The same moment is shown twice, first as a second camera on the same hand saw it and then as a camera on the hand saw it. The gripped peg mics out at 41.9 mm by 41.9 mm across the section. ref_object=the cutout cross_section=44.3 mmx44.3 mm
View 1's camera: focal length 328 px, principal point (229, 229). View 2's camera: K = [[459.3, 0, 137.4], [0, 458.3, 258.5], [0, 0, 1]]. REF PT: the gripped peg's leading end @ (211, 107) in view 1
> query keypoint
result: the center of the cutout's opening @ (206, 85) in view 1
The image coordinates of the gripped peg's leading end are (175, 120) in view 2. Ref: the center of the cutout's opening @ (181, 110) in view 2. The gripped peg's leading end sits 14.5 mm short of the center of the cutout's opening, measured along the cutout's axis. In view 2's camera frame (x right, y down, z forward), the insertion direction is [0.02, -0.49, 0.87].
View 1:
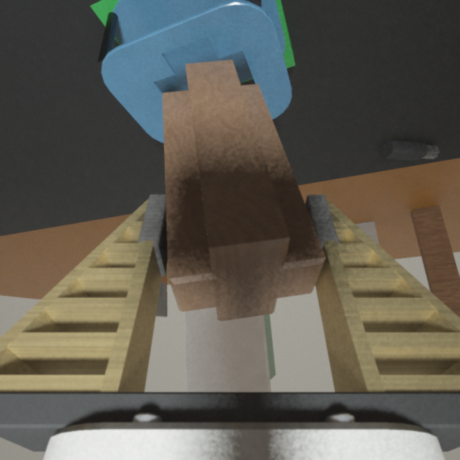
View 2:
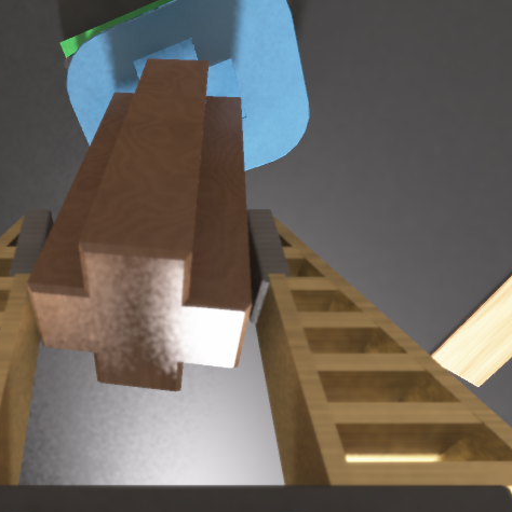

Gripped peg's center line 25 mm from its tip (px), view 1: (218, 140)
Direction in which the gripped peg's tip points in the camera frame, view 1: [-0.14, -0.78, 0.61]
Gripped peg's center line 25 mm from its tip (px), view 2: (169, 156)
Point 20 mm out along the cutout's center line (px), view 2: (185, 122)
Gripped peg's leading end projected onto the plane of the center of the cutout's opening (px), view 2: (173, 112)
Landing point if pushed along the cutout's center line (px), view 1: (211, 84)

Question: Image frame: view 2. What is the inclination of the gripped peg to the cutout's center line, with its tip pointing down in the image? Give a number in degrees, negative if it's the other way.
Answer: -13

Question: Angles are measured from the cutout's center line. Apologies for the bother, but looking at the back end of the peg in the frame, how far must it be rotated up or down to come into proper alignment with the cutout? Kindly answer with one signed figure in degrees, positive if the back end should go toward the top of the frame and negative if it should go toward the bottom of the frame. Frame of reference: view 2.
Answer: +13°

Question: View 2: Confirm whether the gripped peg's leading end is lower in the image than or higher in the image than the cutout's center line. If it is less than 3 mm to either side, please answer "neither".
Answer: neither

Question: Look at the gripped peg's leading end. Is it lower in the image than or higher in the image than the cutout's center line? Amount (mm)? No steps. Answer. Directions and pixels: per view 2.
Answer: 0.6 mm lower

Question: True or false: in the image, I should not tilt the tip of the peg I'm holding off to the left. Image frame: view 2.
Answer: False

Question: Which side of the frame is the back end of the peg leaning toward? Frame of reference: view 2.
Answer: Left

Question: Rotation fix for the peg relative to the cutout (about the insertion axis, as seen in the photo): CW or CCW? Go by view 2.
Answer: CCW

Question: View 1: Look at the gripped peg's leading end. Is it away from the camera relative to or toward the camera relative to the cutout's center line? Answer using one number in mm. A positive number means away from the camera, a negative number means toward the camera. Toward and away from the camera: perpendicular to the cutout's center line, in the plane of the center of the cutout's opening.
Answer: -0.8
